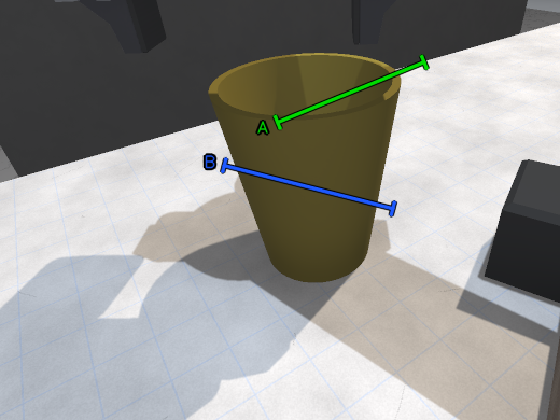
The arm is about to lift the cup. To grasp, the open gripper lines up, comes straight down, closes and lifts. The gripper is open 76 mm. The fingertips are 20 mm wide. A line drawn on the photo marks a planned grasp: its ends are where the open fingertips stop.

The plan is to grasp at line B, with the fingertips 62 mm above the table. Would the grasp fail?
Yes
